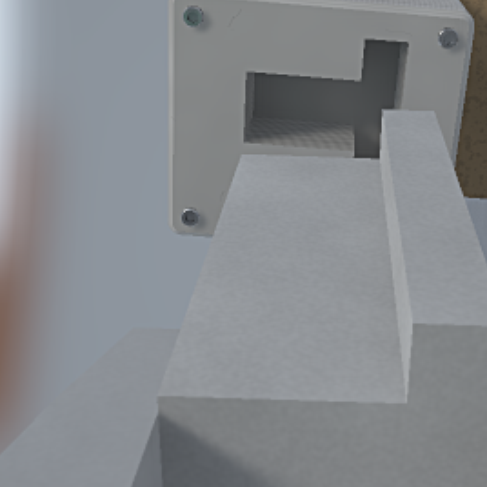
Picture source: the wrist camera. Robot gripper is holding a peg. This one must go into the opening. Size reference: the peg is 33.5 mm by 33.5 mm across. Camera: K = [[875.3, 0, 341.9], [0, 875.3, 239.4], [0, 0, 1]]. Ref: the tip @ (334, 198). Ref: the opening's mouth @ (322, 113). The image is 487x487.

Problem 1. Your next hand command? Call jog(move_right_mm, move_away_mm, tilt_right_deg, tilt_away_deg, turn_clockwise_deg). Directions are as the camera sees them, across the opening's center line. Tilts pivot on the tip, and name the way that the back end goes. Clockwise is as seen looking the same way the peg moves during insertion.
jog(-3.4, -5.2, 0, 0, 3)
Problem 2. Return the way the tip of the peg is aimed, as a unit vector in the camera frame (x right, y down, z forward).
[0.00, -0.40, 0.92]
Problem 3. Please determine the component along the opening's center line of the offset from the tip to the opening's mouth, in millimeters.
36.6 mm
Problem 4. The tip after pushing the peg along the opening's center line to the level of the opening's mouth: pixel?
(336, 138)
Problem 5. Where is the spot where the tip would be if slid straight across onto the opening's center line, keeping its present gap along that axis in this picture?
(317, 169)
